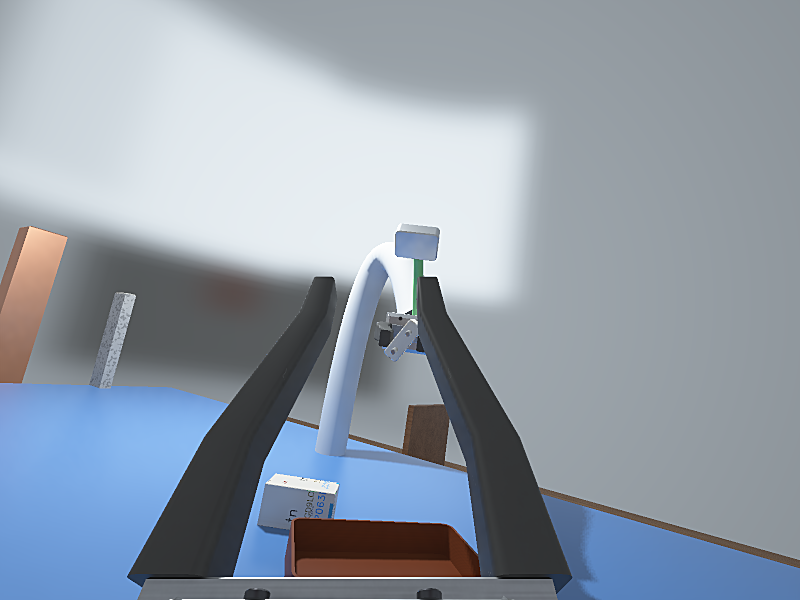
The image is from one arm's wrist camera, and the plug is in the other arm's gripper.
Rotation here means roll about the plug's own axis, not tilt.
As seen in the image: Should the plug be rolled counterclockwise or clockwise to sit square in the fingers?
counterclockwise
